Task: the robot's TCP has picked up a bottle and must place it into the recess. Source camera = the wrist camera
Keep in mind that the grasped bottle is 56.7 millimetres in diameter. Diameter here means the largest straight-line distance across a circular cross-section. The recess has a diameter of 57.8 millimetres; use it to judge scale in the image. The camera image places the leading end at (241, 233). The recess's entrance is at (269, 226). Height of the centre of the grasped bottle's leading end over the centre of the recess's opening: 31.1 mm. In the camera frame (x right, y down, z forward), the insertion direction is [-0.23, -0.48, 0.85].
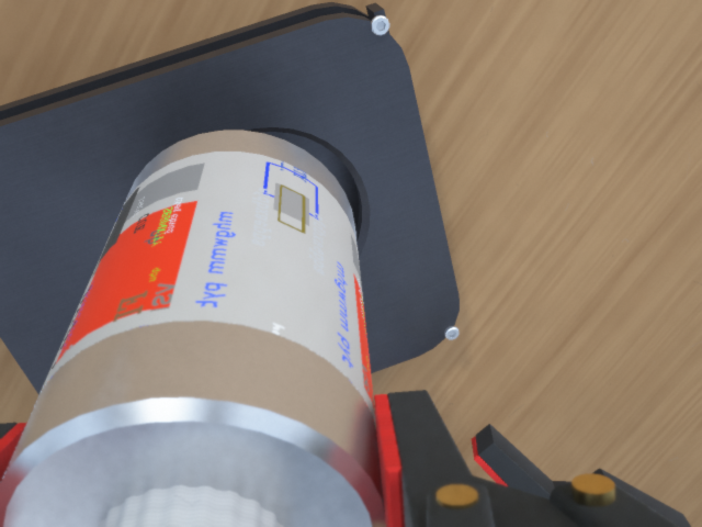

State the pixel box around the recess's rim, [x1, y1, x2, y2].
[170, 134, 363, 308]
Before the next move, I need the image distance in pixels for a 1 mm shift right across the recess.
3.4
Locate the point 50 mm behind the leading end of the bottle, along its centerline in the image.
(221, 368)
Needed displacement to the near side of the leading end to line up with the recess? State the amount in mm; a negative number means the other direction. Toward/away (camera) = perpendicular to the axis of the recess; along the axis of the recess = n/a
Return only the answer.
-16
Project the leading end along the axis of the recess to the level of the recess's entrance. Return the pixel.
(231, 183)
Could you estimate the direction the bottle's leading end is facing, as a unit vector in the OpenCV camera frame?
[-0.05, -0.54, 0.84]
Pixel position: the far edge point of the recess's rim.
(288, 304)
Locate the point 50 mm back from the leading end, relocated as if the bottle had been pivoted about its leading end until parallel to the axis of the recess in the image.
(265, 352)
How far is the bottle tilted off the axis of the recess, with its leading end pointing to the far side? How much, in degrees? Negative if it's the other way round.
-2
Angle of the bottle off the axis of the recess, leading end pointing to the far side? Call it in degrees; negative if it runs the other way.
-2
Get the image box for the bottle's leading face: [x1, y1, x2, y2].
[133, 135, 345, 316]
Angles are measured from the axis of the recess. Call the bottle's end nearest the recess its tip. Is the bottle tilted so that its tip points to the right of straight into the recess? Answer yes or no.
yes
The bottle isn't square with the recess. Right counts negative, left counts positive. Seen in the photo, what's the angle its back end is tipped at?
10°
